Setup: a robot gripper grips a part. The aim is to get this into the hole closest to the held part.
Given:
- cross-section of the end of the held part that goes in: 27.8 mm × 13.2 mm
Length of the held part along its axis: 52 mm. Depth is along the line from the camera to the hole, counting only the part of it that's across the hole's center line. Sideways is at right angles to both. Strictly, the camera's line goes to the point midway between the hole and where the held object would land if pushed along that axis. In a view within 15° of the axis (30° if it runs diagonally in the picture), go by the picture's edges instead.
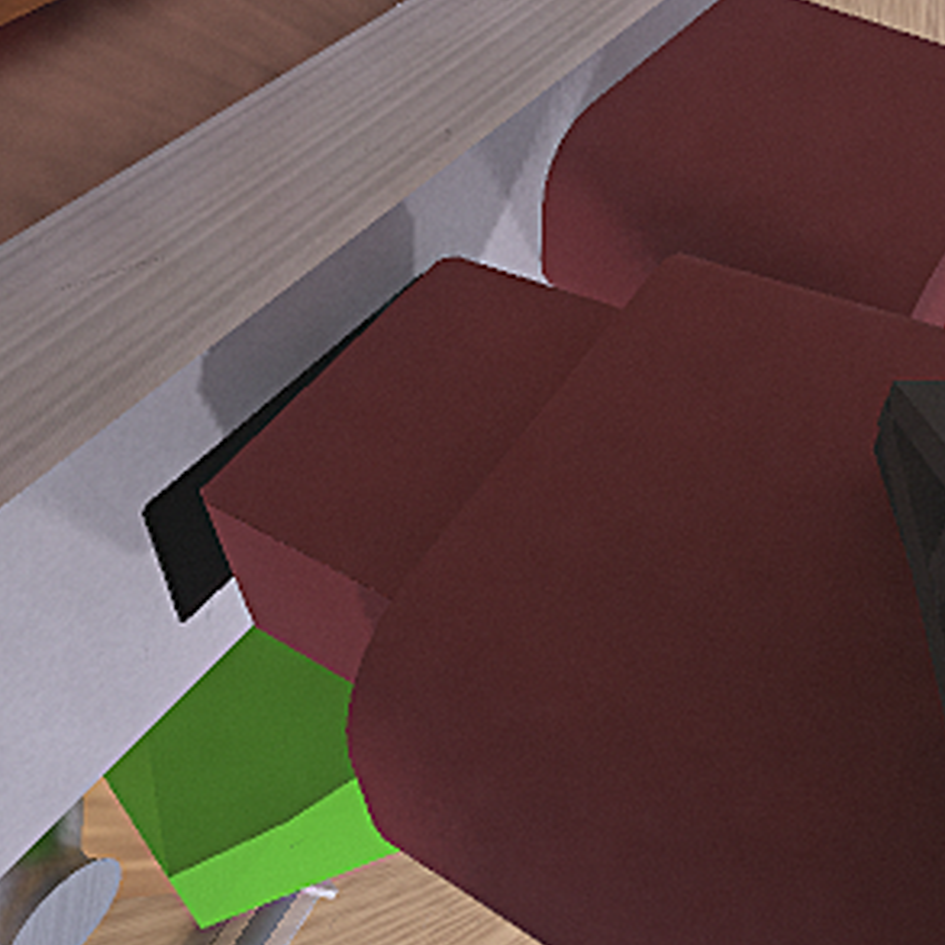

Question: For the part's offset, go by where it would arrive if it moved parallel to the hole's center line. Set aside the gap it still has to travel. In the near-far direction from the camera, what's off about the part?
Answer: It's too near the camera.
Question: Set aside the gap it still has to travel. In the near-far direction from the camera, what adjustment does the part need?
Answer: Move it farther from the camera.
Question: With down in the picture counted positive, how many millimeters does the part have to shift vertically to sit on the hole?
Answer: 2.5 mm
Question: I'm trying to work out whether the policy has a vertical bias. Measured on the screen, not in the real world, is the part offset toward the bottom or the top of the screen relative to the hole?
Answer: Top
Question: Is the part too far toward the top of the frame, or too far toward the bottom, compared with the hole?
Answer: Too far toward the top
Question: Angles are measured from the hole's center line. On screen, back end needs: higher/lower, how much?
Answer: Lower, 7°
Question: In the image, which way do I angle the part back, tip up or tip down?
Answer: Tip up
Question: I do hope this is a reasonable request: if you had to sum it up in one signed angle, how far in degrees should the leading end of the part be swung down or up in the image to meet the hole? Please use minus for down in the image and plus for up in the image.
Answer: +7°
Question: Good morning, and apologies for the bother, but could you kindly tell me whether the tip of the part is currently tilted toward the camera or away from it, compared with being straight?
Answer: Away
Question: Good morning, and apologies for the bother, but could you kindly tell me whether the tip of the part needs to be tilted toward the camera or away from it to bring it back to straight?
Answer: Toward
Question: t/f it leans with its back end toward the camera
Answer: true
